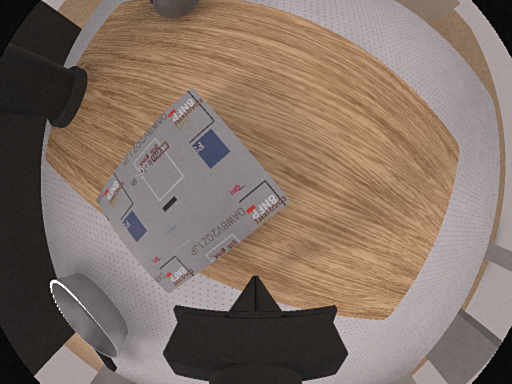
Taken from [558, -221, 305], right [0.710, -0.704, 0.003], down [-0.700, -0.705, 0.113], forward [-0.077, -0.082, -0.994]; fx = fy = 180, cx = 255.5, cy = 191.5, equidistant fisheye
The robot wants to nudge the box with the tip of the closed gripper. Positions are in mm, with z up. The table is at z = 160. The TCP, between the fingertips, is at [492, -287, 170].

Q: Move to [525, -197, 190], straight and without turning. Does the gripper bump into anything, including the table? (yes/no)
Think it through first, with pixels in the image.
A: Path of the gripper's tip: [255, 280] to [194, 182]
Height above the table: 10 mm to 30 mm
After 36 mm, a finger hits the box at [227, 251].
Answer: yes
